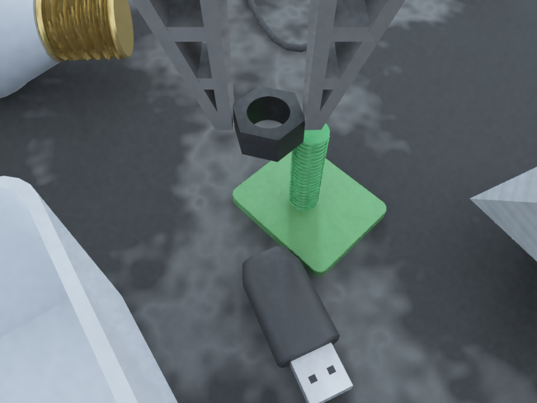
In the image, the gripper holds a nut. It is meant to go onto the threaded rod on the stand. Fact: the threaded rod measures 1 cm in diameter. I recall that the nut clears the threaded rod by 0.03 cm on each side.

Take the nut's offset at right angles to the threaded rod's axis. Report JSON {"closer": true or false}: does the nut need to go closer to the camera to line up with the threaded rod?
{"closer": false}
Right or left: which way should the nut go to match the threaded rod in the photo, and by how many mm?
Right, 11 mm
